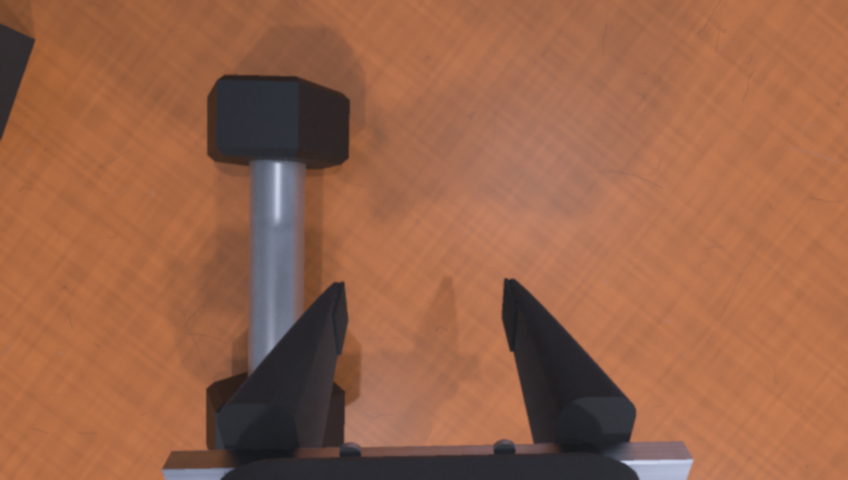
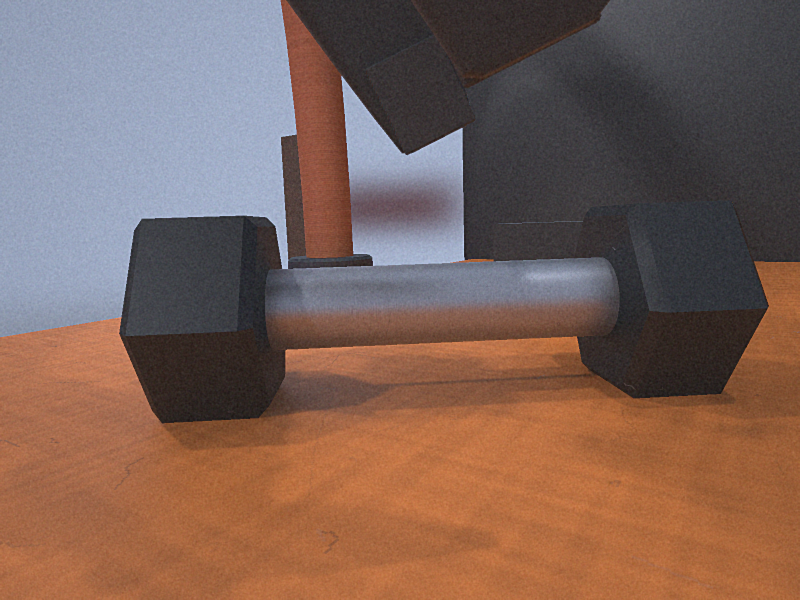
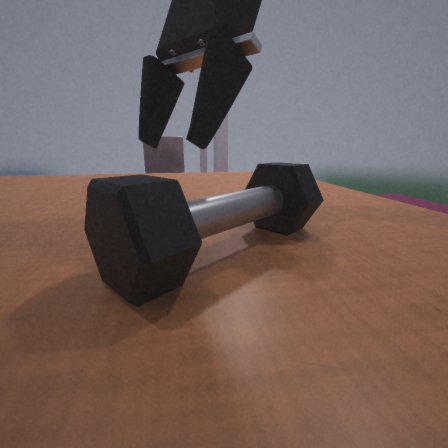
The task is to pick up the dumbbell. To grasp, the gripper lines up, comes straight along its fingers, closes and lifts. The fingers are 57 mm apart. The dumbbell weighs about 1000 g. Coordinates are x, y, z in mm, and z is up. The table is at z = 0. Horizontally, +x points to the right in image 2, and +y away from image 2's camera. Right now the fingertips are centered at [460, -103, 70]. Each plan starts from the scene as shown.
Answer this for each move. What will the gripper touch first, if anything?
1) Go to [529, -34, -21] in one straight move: The dumbbell
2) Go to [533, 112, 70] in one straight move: Nothing
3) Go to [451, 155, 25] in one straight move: Nothing
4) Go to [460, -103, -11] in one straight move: The table
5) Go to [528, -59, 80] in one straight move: Nothing
